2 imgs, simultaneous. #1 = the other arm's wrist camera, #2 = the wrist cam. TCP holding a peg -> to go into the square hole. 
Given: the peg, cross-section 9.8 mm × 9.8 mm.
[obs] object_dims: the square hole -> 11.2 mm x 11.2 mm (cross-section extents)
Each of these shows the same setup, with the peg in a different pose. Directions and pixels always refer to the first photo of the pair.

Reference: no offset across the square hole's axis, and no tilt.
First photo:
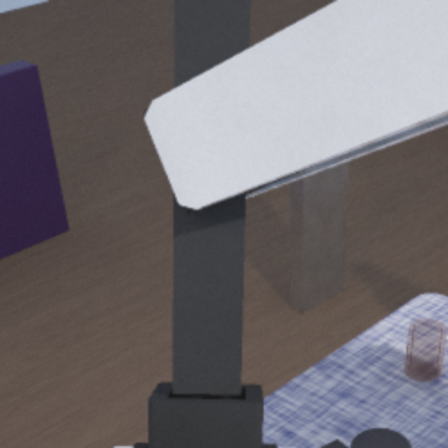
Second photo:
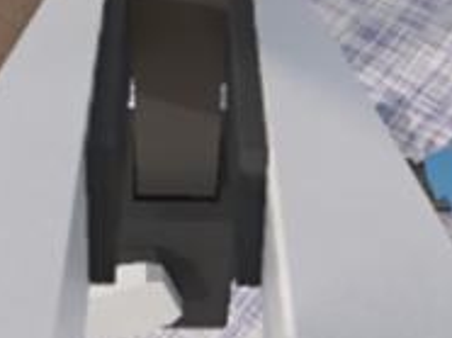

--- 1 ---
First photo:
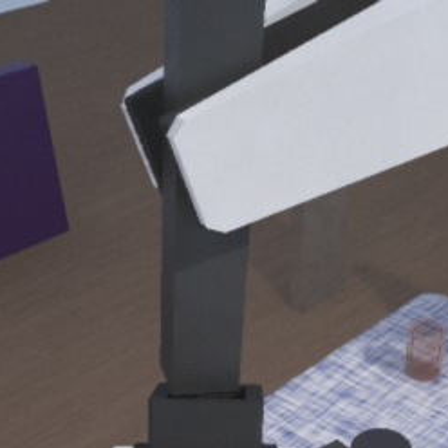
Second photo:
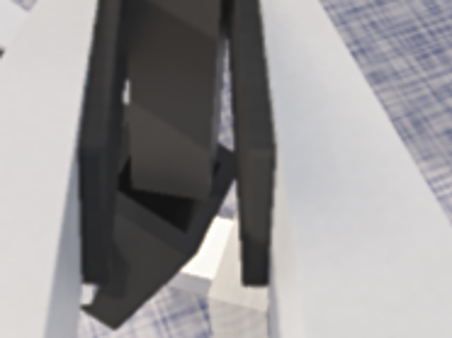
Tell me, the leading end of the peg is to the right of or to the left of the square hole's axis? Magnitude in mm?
left, 1.5 mm

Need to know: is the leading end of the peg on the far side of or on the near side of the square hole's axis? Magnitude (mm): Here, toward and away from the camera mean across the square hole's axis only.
far side, 0.1 mm

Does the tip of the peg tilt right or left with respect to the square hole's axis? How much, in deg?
left, 1°

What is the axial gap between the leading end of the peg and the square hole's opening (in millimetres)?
1.8 mm
